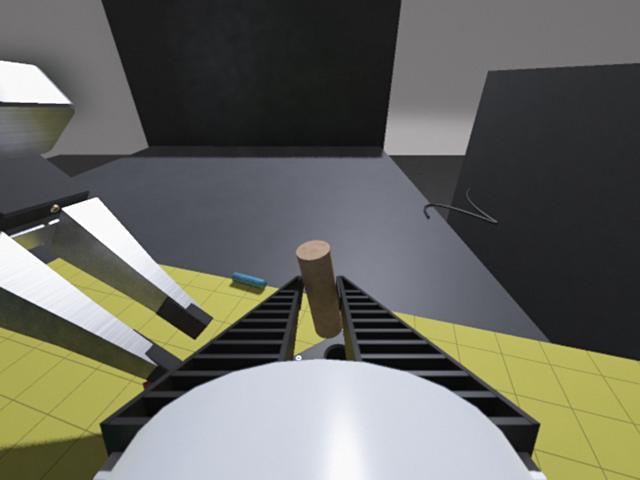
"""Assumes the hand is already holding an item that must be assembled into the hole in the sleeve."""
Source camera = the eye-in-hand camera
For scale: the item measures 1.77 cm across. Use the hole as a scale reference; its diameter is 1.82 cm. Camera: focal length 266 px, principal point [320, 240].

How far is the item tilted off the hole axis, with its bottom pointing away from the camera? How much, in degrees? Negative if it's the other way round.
1

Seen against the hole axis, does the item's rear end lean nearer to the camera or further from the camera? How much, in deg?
1° nearer

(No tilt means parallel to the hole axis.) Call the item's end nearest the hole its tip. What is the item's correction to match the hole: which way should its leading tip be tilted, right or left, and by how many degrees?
Left, 9 degrees

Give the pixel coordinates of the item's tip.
[328, 326]

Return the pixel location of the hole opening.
[339, 356]

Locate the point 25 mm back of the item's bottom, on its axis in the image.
[322, 298]

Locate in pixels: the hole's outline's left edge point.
[326, 356]

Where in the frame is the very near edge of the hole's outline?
[338, 369]

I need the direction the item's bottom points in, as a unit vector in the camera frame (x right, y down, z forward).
[0.15, 0.84, 0.52]

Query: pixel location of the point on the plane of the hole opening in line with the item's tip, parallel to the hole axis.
[327, 356]
